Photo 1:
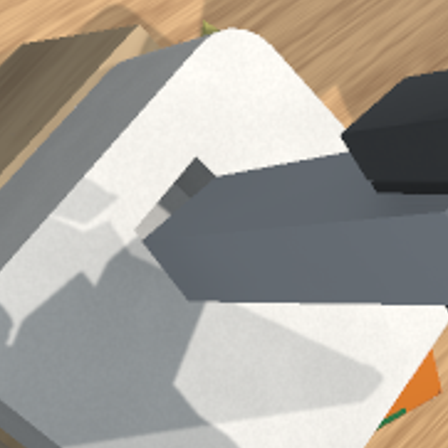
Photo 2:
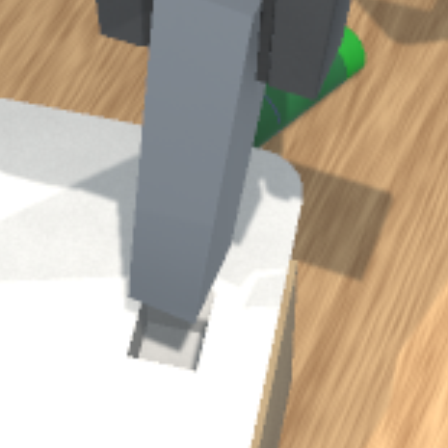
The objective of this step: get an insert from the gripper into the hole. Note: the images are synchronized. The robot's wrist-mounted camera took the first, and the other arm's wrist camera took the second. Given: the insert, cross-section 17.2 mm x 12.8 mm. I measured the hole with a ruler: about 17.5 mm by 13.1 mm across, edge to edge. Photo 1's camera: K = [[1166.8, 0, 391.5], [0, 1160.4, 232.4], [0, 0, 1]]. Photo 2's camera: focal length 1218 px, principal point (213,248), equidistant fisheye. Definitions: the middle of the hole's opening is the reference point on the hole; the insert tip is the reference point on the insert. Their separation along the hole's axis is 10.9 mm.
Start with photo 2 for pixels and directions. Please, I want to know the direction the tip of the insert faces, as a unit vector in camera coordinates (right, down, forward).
[-0.10, 0.51, 0.86]
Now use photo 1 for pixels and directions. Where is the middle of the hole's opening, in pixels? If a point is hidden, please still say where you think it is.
(191,218)
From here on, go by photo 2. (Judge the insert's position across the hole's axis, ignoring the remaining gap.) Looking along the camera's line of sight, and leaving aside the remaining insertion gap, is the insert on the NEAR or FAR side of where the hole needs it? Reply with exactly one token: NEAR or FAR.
FAR
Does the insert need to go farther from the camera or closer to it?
Closer to the camera, by 5 mm.
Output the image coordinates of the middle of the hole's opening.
(172,322)
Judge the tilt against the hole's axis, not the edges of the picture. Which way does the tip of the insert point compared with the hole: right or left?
Left
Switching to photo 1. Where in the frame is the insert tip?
(202,238)
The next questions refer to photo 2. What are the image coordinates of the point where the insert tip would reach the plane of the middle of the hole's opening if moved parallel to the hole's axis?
(177,301)
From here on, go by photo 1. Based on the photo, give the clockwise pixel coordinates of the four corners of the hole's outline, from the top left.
(195,156), (245,206), (186,280), (133,230)
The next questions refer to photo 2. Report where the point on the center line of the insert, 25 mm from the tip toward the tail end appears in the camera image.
(191,195)
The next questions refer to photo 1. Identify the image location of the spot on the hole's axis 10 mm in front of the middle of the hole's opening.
(217,217)
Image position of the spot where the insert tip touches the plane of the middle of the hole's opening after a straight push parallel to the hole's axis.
(174,238)
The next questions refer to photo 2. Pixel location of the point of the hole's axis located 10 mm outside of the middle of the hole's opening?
(173,296)
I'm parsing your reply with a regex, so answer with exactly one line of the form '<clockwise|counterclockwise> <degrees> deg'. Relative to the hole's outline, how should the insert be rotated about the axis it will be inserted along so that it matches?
counterclockwise 9.8 deg
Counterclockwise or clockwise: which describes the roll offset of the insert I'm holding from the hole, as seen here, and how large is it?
Clockwise, 9.8°.
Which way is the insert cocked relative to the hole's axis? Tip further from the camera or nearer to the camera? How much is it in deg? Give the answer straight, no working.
1.3° further
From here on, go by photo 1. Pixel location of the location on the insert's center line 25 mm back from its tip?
(275,231)
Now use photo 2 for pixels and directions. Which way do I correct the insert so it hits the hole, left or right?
left
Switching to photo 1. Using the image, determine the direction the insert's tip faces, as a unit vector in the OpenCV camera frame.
[-0.56, 0.04, 0.83]
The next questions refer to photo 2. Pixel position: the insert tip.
(179,271)
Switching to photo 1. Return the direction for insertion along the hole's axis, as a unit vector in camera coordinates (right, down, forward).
[-0.58, 0.00, 0.81]
